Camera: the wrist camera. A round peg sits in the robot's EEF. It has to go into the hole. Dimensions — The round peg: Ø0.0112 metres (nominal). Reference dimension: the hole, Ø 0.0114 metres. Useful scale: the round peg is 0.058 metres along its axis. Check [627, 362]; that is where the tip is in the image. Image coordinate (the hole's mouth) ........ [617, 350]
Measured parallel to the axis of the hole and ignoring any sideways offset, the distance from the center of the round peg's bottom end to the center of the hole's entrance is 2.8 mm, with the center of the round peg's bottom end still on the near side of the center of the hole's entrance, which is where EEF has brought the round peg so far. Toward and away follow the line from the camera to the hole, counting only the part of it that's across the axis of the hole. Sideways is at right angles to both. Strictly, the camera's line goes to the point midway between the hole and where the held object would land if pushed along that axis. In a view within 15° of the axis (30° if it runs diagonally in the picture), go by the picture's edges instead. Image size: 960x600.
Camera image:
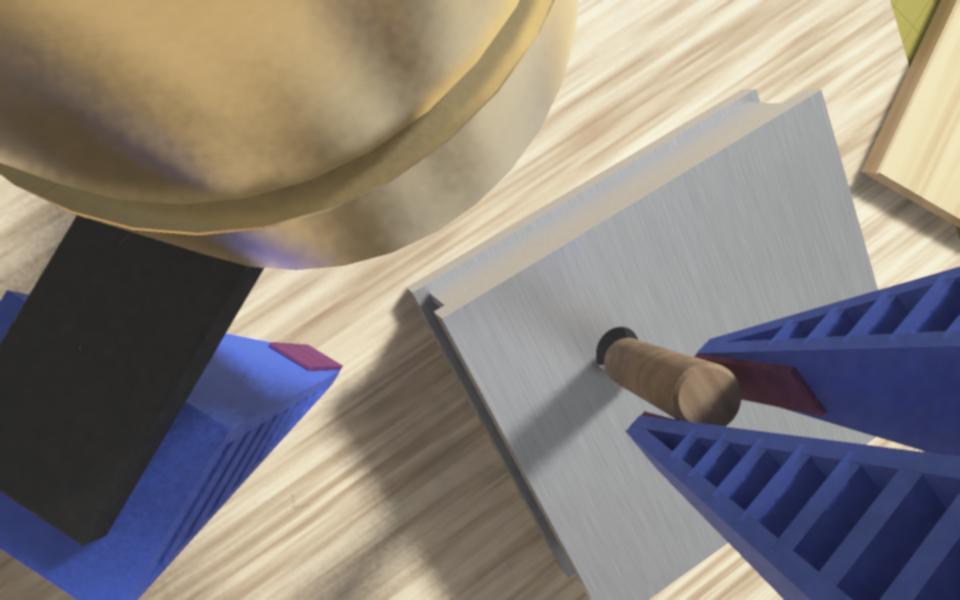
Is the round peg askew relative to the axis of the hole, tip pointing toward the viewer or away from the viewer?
away
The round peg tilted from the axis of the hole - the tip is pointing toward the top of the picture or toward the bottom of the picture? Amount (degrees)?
down, 2.0°
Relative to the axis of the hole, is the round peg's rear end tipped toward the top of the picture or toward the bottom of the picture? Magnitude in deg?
up, 2.0°
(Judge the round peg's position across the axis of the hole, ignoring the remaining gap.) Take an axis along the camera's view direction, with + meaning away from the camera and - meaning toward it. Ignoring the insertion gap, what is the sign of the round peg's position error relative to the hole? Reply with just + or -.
+
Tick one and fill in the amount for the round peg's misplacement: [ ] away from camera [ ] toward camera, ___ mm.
Away from camera, 2.1 mm
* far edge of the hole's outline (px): [635, 360]
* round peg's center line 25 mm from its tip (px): [655, 374]
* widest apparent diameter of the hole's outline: 49 px
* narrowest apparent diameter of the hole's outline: 41 px
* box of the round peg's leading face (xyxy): [606, 341, 648, 382]
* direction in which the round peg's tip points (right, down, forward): [-0.04, -0.03, 1.00]
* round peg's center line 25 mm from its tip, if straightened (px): [689, 400]
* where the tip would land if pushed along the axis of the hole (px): [621, 358]
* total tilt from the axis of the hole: 21.8°
